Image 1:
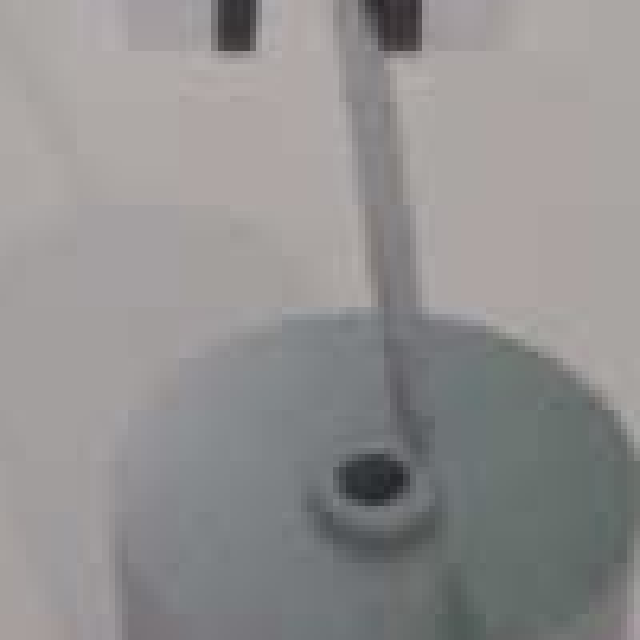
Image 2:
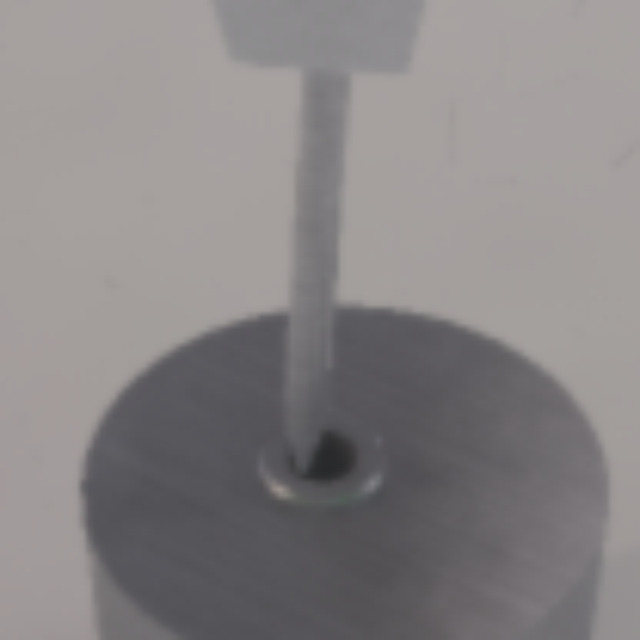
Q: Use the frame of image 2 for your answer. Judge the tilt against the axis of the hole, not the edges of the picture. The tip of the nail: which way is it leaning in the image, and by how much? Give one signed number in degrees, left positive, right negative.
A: 3°

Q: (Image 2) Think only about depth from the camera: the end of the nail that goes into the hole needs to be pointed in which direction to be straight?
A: Away from the camera

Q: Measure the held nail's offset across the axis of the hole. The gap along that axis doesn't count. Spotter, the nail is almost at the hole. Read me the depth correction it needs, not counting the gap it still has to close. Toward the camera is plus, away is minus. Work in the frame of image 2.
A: -3 mm

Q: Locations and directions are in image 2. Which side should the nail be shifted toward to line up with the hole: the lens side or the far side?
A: the far side

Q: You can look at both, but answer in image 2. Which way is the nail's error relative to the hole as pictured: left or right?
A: Left

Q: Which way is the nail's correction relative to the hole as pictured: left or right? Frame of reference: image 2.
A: Right

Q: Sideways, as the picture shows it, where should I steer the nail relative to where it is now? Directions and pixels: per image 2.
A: Further right
